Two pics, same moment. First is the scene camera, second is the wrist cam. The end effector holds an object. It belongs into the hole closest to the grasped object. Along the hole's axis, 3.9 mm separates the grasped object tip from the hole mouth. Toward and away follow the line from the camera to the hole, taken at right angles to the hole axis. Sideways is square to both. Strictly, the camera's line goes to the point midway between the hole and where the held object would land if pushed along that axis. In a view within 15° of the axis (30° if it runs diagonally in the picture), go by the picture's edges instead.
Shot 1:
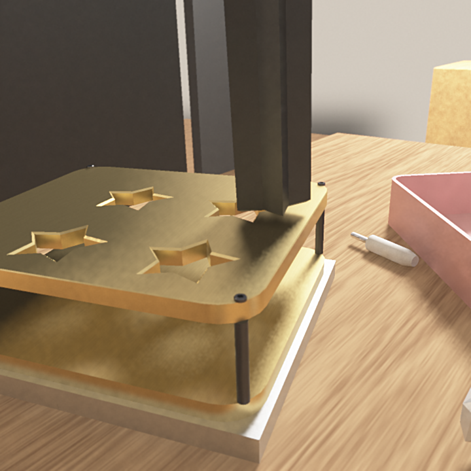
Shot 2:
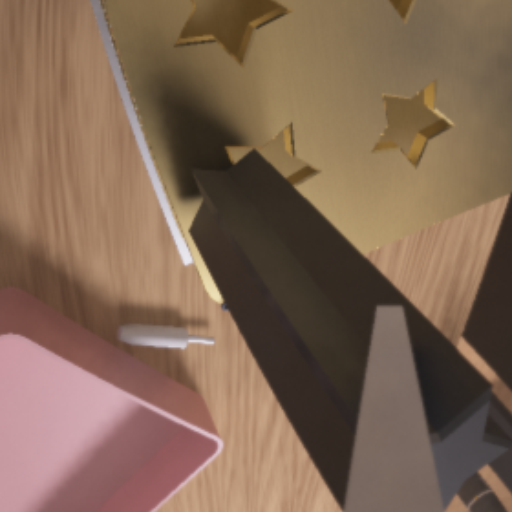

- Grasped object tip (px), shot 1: (271, 202)
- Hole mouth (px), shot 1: (240, 207)
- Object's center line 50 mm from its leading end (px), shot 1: (267, 99)
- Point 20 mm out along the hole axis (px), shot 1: (239, 168)
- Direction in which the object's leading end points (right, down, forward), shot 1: [0.06, 0.89, 0.45]
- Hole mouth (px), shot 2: (269, 175)
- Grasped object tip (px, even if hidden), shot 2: (231, 196)
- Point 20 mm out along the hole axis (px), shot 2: (289, 199)
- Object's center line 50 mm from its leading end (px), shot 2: (280, 262)
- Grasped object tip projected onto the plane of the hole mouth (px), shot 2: (228, 192)
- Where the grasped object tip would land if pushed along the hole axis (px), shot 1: (271, 210)

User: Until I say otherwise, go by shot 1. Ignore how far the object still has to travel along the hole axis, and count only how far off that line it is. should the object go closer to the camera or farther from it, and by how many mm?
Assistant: farther from the camera, 4.6 mm

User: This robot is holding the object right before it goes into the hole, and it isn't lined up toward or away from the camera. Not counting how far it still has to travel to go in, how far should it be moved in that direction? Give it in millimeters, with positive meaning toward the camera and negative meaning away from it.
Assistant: -4.6 mm

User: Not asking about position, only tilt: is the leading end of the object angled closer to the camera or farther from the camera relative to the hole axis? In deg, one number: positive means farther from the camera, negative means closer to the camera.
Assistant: 4

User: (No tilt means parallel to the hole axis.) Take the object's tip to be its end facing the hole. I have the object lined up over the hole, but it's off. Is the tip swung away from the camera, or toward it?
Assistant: Away from the camera.

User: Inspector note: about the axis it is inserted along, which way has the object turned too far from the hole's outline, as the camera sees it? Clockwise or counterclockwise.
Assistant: clockwise

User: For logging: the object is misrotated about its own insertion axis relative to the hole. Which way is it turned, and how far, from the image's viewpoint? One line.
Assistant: clockwise 3 degrees

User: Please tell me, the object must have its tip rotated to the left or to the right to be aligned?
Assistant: To the left.

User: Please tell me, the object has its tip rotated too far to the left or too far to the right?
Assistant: Too far to the right.
